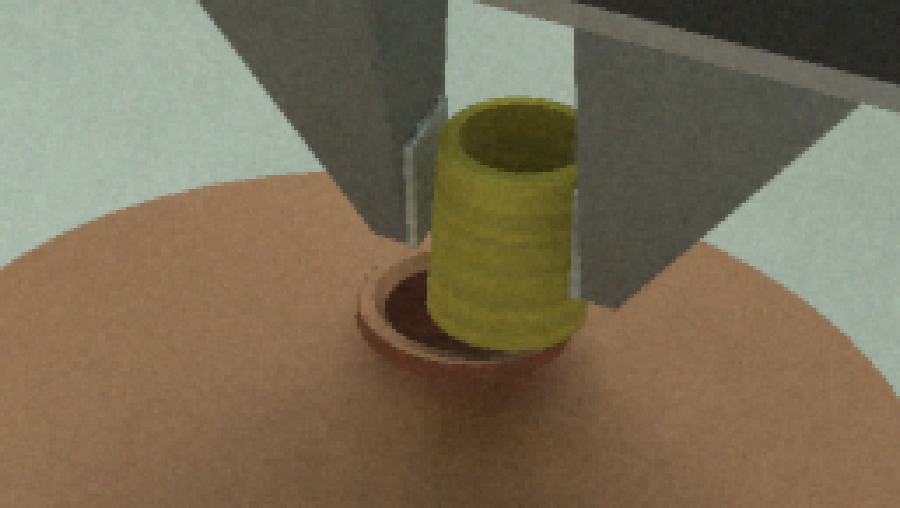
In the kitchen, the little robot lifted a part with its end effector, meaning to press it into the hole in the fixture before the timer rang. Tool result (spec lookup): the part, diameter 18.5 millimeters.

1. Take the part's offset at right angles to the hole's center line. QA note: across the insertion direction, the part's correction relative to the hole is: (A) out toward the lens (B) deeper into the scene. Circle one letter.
B

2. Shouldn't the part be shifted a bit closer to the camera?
No

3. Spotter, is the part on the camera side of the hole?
Yes

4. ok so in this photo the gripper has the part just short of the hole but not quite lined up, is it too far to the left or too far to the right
too far to the right

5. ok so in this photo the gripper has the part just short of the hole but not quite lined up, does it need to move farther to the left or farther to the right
farther to the left

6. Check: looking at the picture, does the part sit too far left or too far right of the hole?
Too far right
